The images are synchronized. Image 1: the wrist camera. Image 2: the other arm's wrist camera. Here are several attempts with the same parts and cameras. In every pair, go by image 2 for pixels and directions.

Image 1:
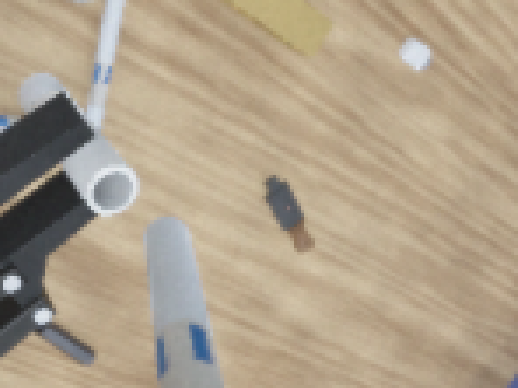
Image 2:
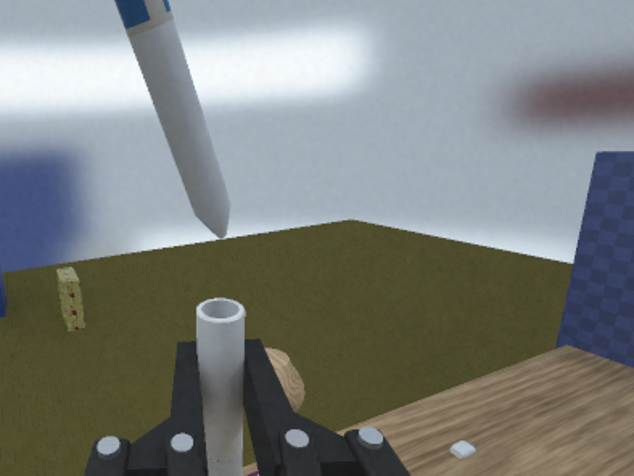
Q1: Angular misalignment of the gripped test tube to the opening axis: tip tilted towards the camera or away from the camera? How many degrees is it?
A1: 14° away
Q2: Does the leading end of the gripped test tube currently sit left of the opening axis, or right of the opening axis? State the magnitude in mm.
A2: 0.6 mm right
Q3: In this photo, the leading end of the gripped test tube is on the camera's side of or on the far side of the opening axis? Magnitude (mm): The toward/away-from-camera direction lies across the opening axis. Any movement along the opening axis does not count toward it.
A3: 5.2 mm to the far side
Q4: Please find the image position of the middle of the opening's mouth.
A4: (220, 308)
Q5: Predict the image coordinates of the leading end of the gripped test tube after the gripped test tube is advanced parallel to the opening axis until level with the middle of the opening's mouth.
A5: (222, 300)

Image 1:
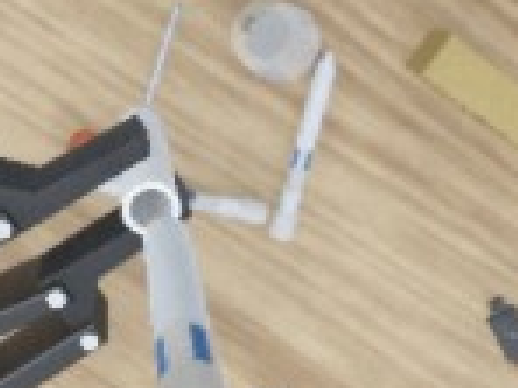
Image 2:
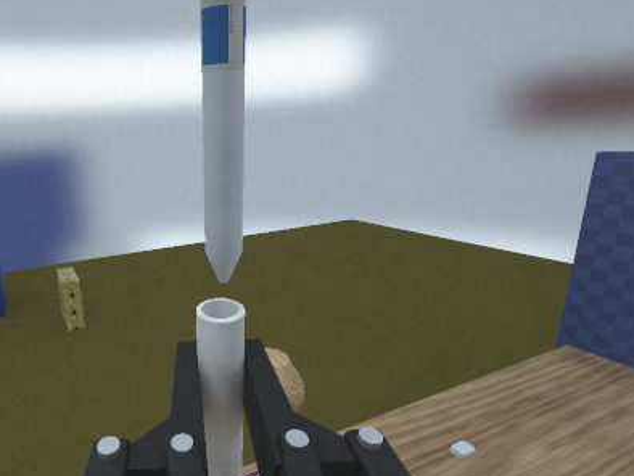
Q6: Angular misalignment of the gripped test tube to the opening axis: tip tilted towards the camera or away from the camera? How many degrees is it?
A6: 0°
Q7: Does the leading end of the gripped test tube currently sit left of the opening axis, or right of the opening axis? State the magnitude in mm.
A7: 1.0 mm right
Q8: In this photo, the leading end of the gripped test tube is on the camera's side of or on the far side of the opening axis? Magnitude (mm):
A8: 2.4 mm to the far side
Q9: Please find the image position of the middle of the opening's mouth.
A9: (220, 308)
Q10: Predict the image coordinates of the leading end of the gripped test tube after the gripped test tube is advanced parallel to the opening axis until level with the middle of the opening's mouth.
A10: (223, 304)

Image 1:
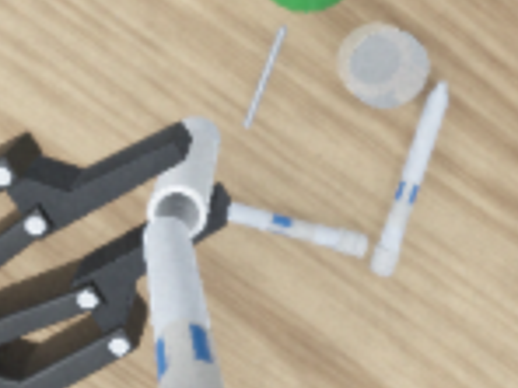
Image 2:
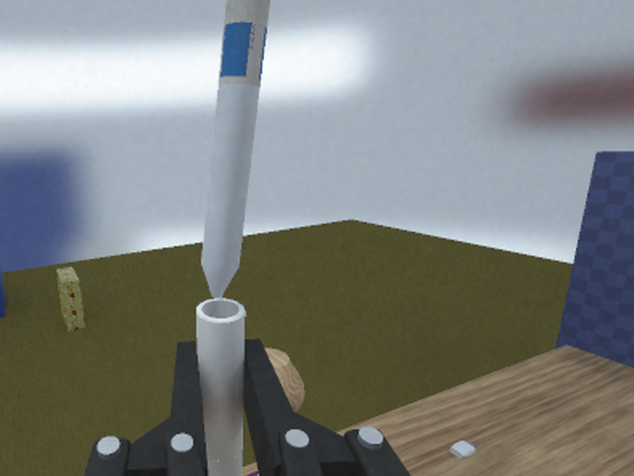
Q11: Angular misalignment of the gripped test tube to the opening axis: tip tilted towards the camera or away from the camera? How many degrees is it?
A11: 8° towards
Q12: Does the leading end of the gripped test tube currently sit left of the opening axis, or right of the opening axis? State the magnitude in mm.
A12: 1.0 mm left
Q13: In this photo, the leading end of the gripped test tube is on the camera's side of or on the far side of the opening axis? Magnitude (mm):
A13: 2.1 mm to the camera's side
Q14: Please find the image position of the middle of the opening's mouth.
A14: (220, 308)
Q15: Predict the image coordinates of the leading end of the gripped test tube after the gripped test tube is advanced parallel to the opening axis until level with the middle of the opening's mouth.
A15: (216, 312)

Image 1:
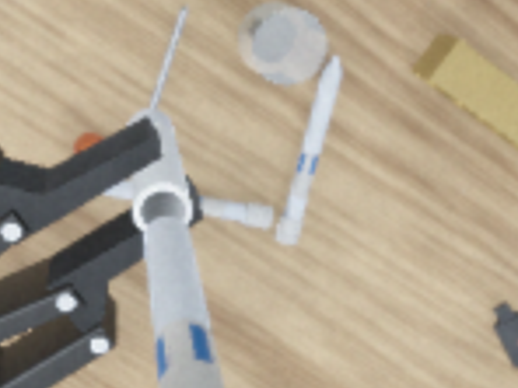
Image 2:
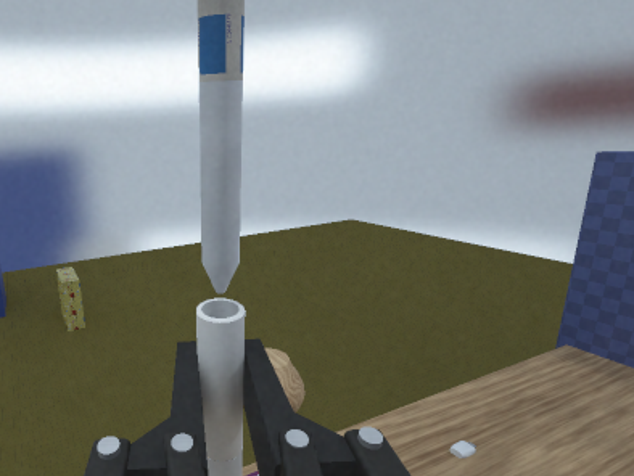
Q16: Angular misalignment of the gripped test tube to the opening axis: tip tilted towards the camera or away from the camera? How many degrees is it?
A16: 0°
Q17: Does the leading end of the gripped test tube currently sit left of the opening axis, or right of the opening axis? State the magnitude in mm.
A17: 0.1 mm right
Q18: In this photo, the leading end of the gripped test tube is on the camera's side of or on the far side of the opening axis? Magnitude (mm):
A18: 0.1 mm to the camera's side
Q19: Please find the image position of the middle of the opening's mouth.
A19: (220, 308)
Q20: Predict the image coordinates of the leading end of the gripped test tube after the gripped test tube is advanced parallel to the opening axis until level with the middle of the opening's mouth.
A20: (220, 309)

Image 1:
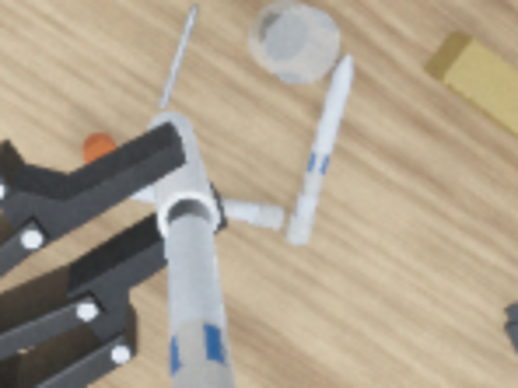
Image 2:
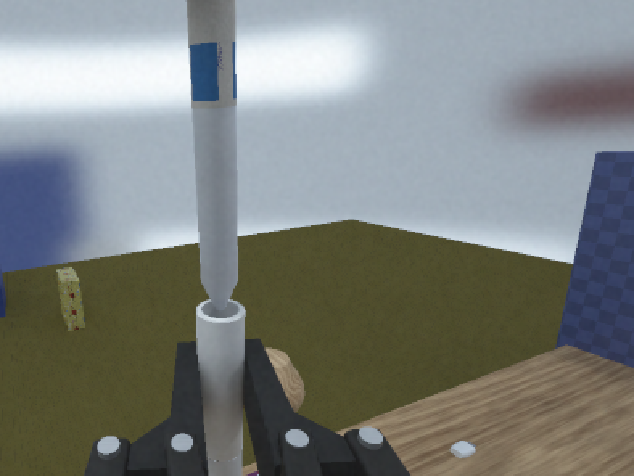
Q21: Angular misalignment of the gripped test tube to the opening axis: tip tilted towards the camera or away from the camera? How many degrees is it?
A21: 3° away
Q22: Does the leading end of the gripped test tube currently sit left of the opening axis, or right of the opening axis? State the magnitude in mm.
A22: 0.0 mm
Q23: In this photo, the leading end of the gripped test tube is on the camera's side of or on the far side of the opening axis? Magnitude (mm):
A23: 0.1 mm to the camera's side
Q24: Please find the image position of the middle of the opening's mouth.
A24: (220, 308)
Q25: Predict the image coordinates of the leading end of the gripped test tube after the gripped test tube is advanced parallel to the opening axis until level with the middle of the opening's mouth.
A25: (220, 309)

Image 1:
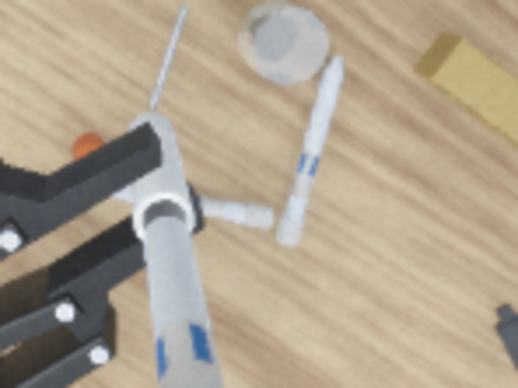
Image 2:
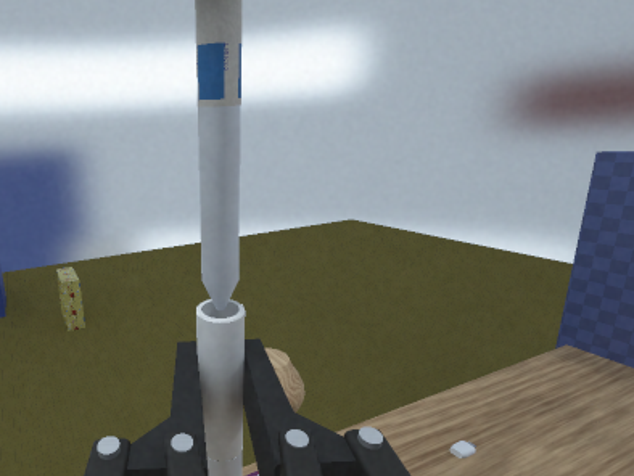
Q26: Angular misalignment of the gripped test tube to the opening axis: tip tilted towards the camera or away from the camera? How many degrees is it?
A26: 0°
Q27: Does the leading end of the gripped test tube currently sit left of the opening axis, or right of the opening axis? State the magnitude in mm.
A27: 0.0 mm
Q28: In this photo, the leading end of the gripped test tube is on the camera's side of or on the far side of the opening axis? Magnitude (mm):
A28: 0.0 mm
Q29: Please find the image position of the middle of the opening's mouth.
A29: (220, 308)
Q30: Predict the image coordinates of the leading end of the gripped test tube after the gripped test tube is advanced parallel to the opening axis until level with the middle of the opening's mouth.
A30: (220, 308)
